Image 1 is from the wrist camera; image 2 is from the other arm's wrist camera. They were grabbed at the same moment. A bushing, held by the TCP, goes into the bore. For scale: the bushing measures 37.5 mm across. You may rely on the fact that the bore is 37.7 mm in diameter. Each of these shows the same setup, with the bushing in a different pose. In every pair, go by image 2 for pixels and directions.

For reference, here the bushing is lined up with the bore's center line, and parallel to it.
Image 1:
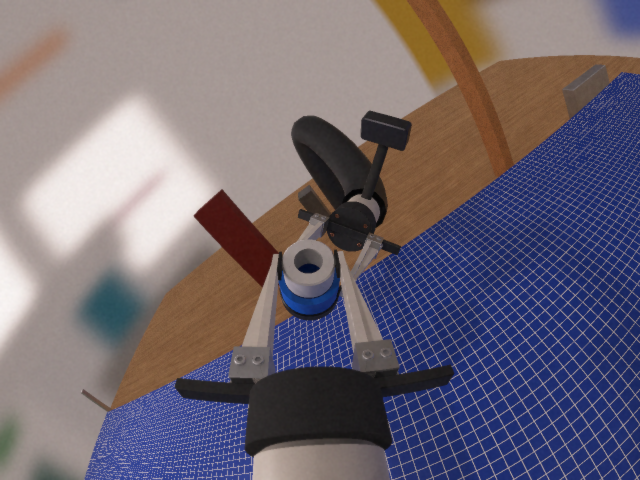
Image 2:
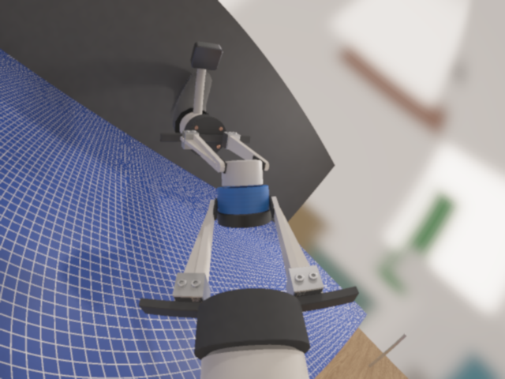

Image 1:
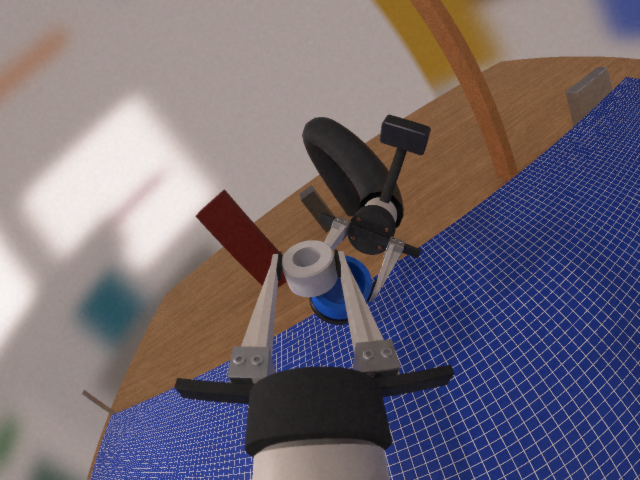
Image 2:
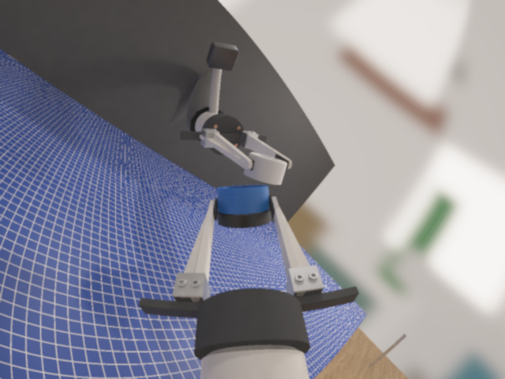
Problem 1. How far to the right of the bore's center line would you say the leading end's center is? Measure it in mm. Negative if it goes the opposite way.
19.3
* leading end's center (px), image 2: (262, 178)

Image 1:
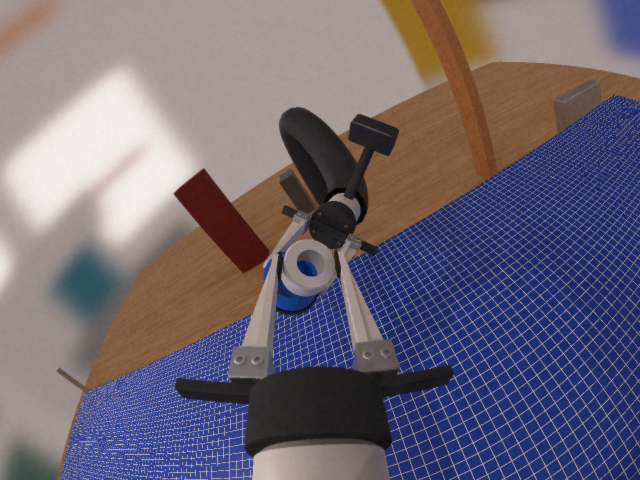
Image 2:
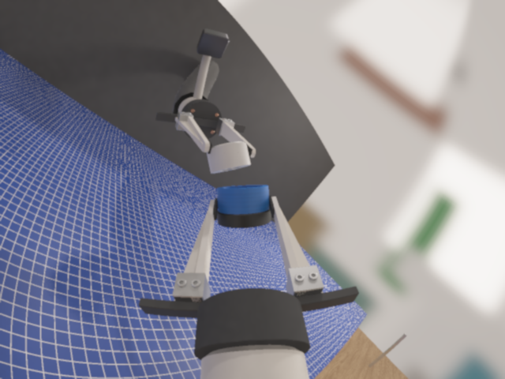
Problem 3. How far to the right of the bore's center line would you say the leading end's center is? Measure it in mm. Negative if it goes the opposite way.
-10.1
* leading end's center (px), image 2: (230, 169)

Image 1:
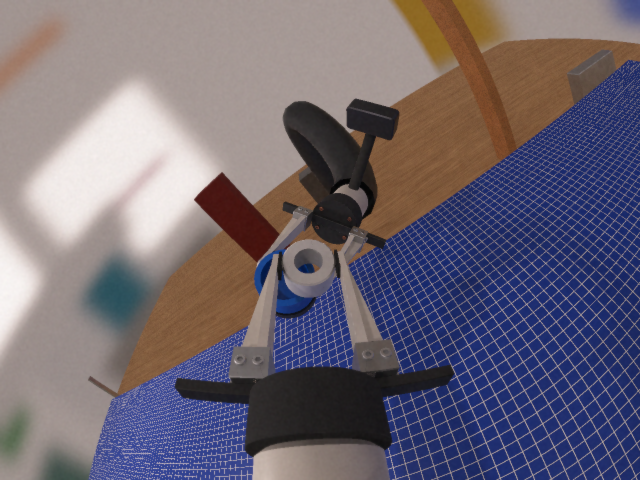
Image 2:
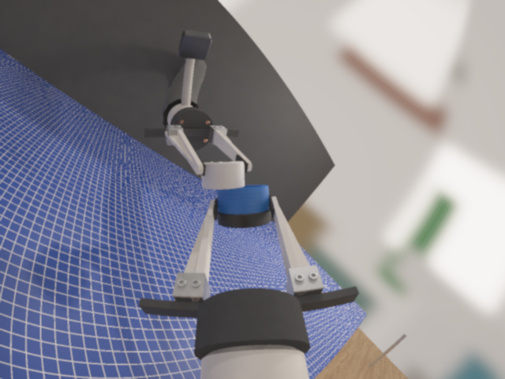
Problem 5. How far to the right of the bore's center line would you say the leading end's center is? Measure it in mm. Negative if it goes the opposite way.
-17.3
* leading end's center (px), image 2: (223, 186)

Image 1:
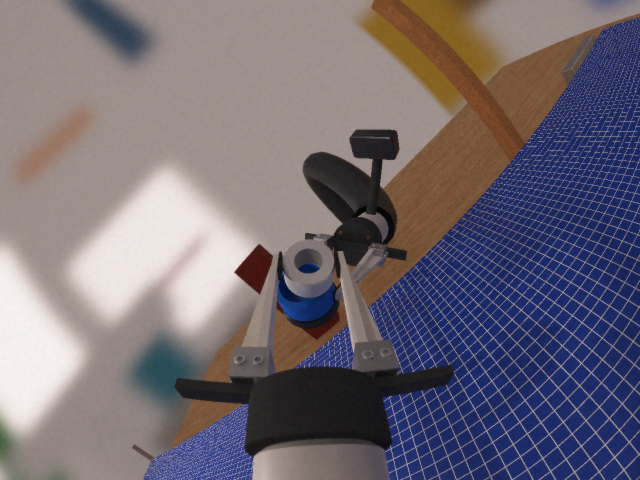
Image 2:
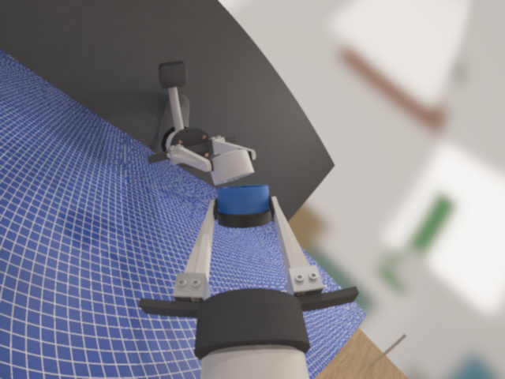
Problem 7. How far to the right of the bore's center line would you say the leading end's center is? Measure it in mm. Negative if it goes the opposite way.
-7.2
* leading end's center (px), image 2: (234, 178)

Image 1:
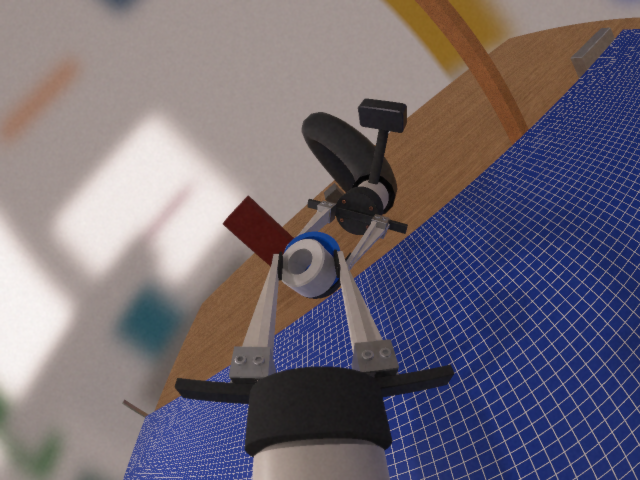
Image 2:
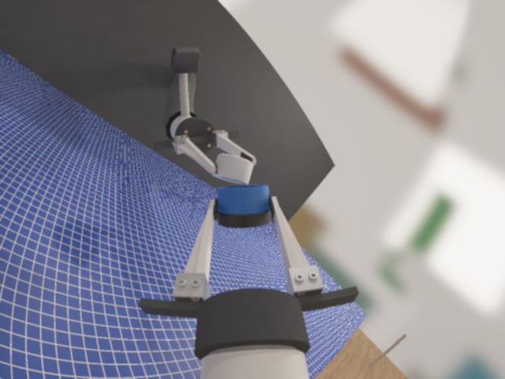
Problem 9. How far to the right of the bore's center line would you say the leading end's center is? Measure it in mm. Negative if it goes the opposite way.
-11.8
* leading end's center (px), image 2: (229, 179)
